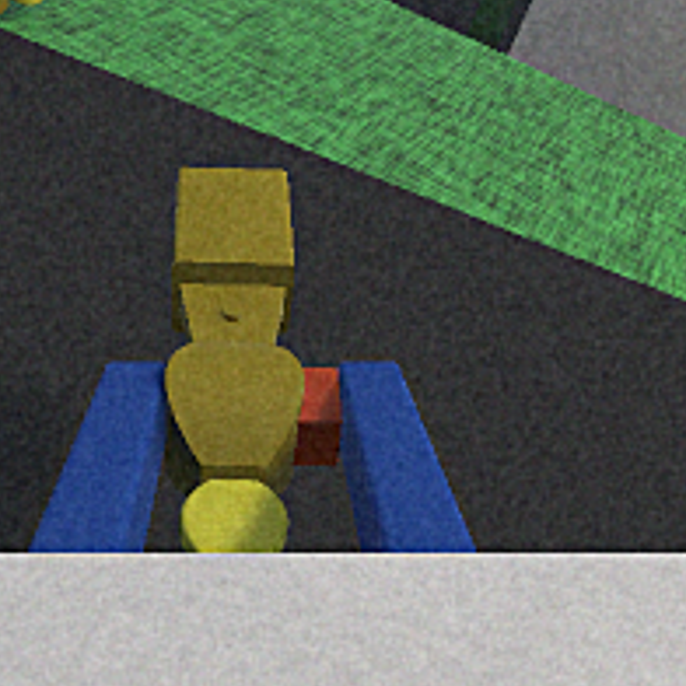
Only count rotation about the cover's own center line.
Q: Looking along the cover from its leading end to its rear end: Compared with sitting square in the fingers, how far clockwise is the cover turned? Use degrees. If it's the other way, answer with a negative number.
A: -3
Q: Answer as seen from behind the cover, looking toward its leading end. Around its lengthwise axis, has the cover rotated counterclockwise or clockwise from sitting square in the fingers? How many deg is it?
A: 3° clockwise
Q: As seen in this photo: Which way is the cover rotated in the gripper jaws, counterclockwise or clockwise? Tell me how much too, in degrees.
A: 3° clockwise
